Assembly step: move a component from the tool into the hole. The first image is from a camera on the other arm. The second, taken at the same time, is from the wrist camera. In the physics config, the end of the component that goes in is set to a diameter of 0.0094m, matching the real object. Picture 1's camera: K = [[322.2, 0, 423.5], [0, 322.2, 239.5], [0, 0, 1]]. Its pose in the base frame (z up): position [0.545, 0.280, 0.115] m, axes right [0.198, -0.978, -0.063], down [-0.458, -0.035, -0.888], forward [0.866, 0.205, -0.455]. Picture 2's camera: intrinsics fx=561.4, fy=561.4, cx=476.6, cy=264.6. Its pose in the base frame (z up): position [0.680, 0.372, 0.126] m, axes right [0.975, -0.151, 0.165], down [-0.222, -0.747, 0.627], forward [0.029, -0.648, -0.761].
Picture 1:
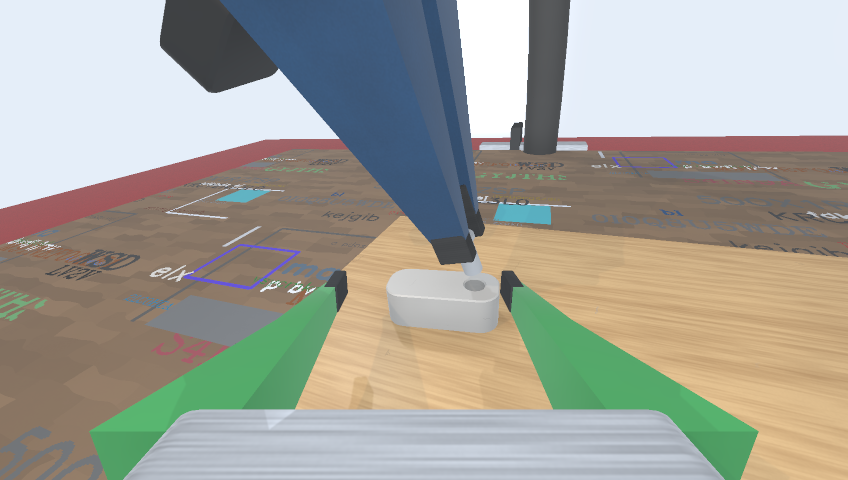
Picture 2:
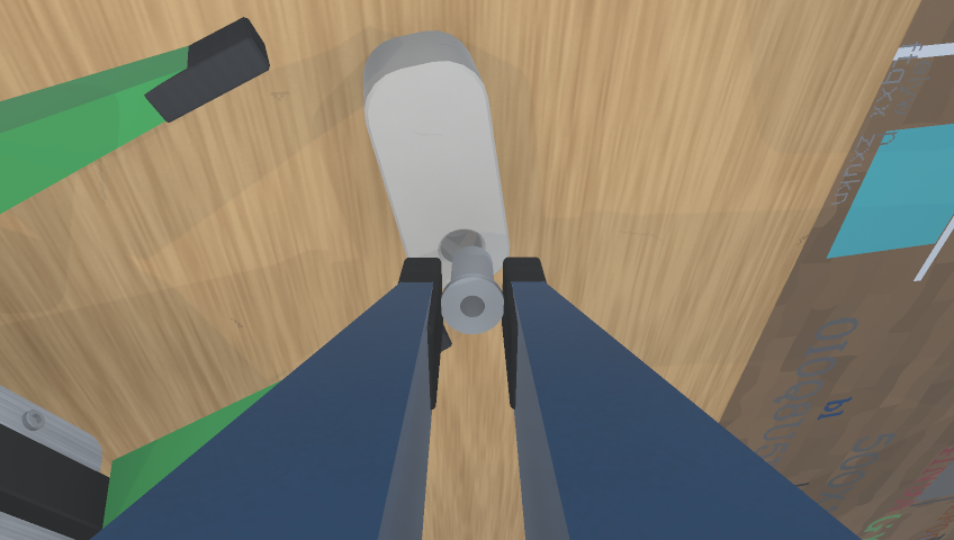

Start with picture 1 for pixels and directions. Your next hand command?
Swing the component's back end 17° to the right and 5° away from the viewer, pivoting on its leading end. Shift the component 0.6 mm to the right and 1.5 mm toward the viewer. Then slide it straight in.
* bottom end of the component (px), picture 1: (473, 269)
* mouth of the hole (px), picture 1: (474, 284)
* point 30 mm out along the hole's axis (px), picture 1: (475, 230)
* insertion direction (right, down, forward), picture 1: [0.06, 0.89, 0.46]
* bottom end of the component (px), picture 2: (472, 264)
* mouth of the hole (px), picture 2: (461, 248)
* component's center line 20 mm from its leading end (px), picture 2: (472, 305)
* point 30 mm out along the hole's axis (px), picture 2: (483, 338)
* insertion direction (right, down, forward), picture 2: [-0.16, -0.63, 0.76]
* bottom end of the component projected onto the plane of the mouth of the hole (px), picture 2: (467, 244)
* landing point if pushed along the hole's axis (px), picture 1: (473, 282)
